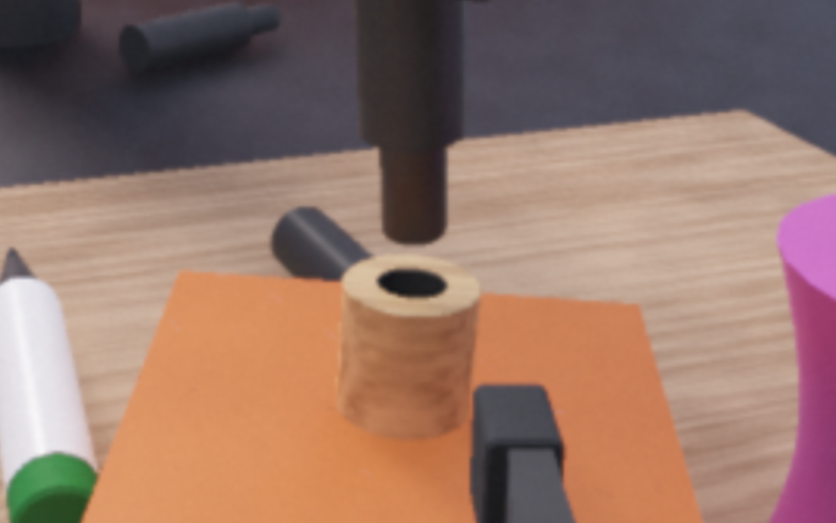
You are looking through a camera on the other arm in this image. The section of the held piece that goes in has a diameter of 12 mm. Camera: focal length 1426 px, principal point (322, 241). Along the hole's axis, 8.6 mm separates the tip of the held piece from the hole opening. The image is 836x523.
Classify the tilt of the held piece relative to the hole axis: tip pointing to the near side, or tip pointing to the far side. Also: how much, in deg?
Far side, 6°

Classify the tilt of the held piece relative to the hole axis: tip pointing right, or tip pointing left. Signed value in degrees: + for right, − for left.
+5

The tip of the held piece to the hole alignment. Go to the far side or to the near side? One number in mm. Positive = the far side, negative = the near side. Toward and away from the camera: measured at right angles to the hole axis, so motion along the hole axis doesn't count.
-4.2

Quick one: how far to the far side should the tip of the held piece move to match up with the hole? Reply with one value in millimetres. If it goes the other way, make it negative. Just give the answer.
-4.2
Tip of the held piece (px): (414, 230)
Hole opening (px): (412, 282)
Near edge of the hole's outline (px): (411, 297)
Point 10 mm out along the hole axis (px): (416, 232)
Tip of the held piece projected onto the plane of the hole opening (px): (410, 273)
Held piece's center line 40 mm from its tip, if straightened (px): (431, 16)
